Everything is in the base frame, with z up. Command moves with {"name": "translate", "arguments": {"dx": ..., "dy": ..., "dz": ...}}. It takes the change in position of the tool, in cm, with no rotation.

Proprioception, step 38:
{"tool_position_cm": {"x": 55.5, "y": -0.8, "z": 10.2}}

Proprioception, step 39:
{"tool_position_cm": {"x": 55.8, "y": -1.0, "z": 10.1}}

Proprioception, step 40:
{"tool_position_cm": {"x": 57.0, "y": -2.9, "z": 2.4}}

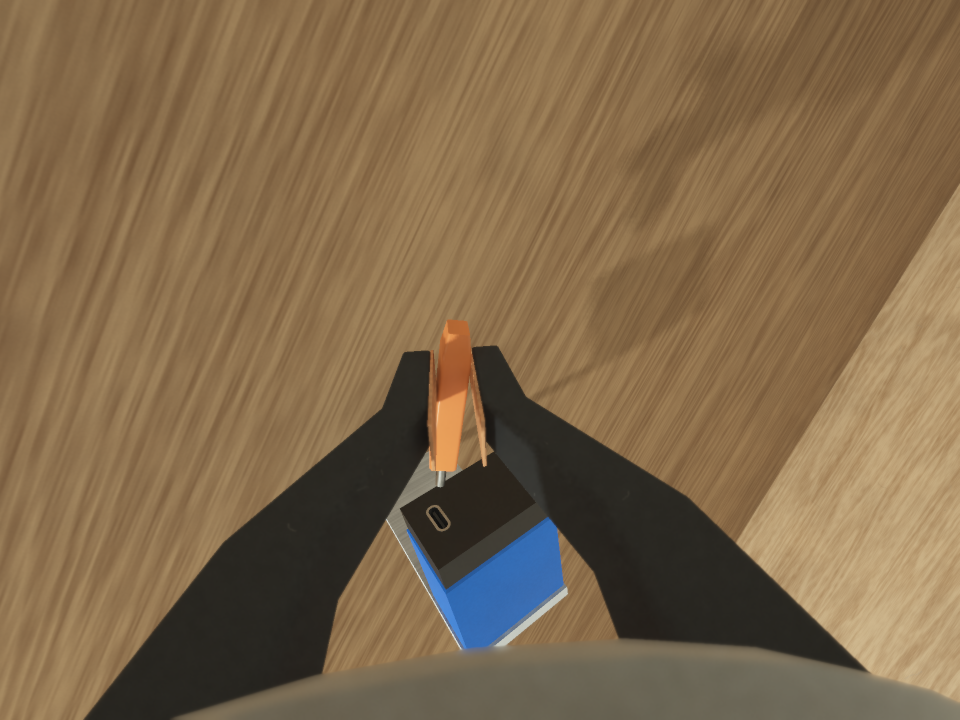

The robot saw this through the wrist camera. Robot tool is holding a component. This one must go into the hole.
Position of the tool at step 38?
{"x": 55.5, "y": -0.8, "z": 10.2}
